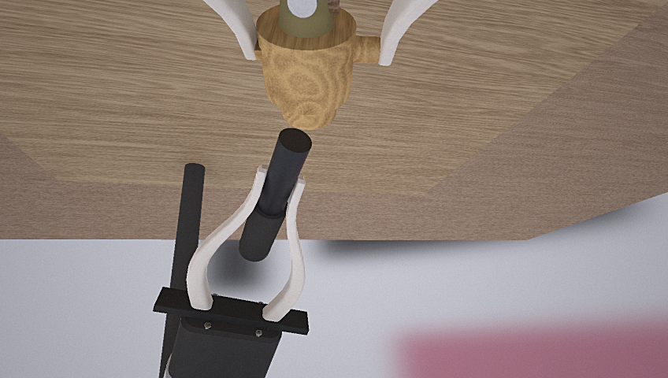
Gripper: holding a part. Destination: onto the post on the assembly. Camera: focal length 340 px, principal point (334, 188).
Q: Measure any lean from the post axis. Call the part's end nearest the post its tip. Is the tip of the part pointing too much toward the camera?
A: No
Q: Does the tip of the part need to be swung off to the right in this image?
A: No.
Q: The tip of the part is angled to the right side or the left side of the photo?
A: It is angled to the right side.
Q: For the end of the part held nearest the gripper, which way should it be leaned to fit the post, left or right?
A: right
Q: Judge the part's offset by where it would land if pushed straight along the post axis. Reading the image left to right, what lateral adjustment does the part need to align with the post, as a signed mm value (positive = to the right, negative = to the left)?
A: -1 mm
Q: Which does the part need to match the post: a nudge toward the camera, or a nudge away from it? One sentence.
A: It needs a nudge away from the camera.
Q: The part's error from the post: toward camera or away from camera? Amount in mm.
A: Toward camera, 1 mm.
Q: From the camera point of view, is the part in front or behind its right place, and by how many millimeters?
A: In front, 1 mm
